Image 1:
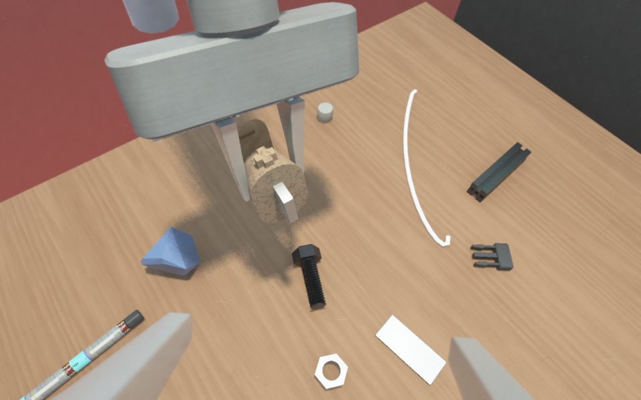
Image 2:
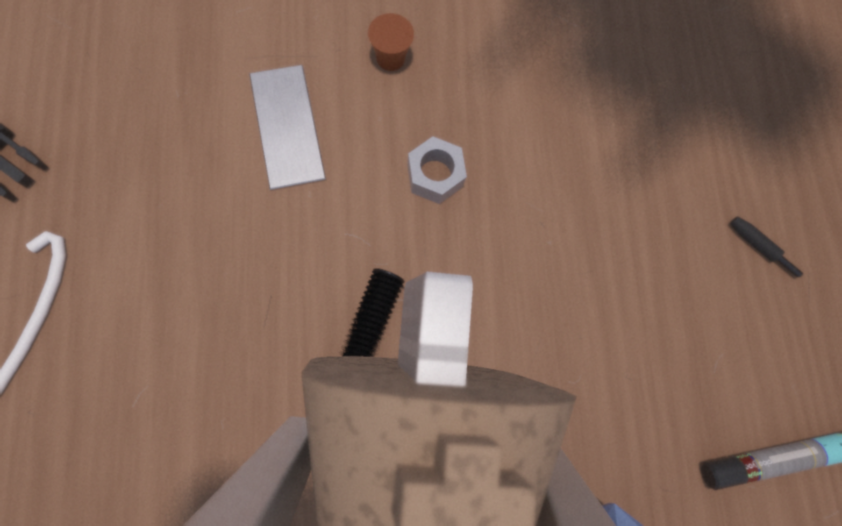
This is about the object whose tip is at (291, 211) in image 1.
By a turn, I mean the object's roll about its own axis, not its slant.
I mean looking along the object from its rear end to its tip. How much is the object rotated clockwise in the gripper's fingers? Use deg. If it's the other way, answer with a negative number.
9

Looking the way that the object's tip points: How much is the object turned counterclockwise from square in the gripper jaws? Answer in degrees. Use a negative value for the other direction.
-9

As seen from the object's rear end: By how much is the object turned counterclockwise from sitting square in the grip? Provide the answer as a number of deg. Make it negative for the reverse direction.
-9

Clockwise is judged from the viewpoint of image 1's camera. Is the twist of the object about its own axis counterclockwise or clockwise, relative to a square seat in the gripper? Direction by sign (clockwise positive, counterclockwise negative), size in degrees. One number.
-9
